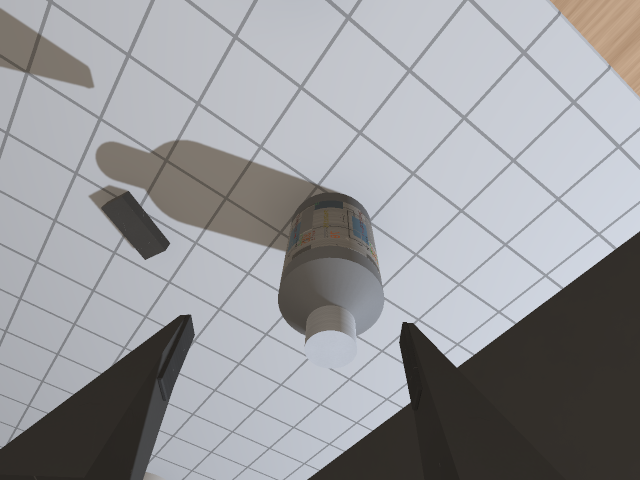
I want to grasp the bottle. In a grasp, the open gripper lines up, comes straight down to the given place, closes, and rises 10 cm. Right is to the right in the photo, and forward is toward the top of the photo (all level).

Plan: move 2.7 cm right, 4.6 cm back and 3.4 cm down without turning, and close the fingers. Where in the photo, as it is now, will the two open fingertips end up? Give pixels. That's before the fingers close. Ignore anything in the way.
(274, 345) and (432, 350)

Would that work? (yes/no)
yes
